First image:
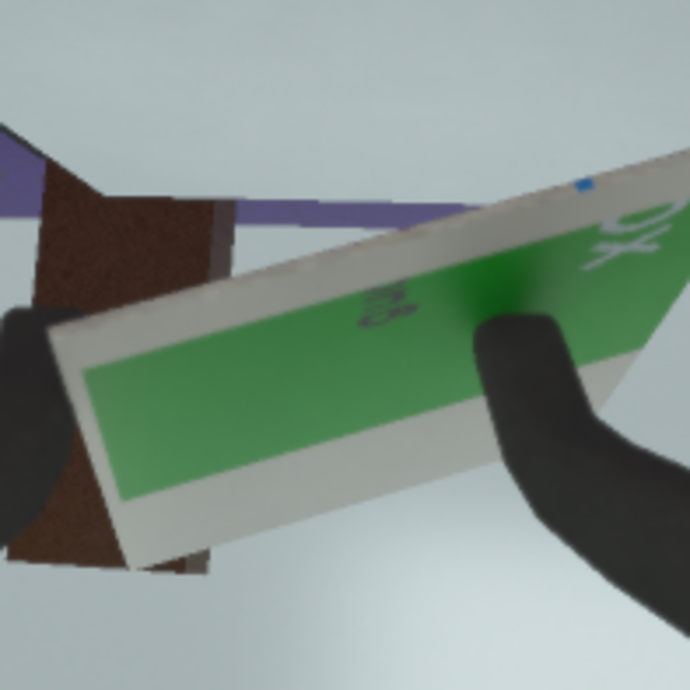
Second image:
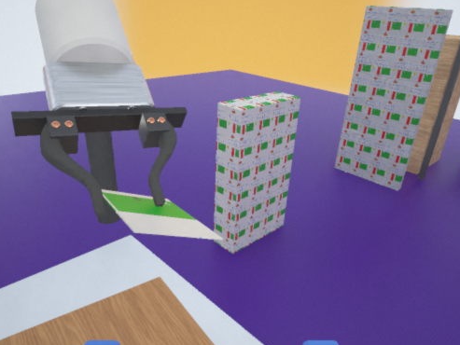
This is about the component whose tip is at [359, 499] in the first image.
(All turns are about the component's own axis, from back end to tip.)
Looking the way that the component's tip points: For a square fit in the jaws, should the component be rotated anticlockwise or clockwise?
clockwise
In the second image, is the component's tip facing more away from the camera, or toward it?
toward
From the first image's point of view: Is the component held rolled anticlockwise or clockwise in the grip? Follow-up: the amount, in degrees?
17° anticlockwise
